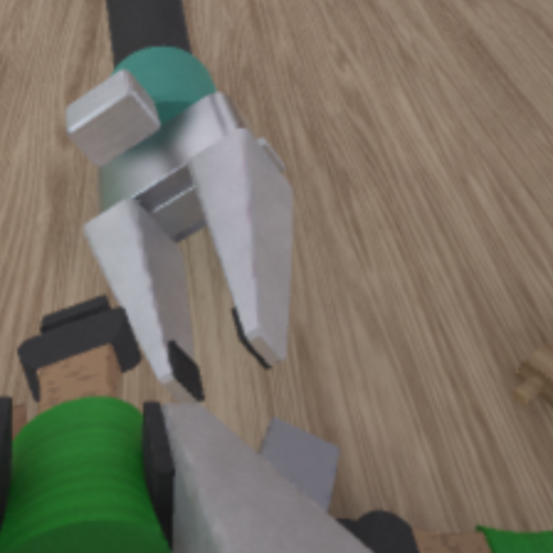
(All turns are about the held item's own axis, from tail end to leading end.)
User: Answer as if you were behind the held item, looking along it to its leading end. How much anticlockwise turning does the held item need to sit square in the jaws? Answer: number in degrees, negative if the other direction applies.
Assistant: -21
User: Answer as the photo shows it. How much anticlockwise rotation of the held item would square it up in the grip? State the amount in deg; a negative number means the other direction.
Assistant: -21
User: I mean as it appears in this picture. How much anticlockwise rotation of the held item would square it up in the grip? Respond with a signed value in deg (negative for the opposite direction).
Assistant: -21
